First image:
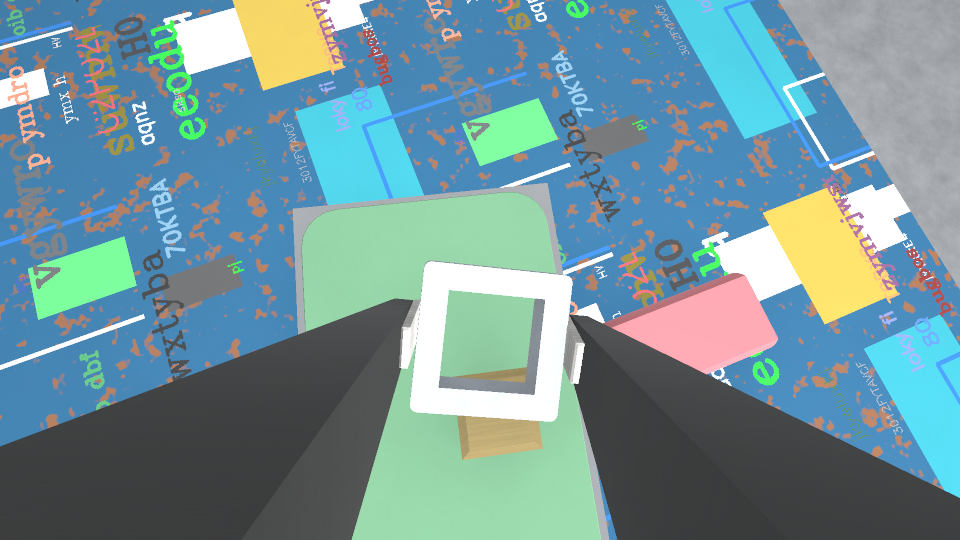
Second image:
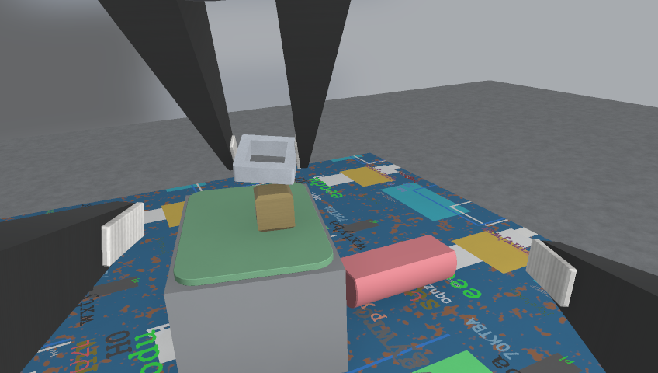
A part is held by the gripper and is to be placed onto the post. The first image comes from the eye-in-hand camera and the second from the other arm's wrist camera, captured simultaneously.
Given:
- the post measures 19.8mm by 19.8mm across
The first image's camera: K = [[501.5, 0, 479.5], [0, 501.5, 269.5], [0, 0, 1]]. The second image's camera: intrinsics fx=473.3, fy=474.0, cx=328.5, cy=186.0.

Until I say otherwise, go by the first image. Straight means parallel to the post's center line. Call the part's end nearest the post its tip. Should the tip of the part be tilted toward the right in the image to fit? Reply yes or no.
yes
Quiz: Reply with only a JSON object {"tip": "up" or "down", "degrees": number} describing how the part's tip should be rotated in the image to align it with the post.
{"tip": "down", "degrees": 17}
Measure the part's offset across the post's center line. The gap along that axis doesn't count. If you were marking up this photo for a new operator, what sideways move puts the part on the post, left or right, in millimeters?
Right, 3.1 mm
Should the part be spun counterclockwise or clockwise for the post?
Counterclockwise
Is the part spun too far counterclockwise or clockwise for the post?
Clockwise
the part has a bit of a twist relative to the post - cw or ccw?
cw
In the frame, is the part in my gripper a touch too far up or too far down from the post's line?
up
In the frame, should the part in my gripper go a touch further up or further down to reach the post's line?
down
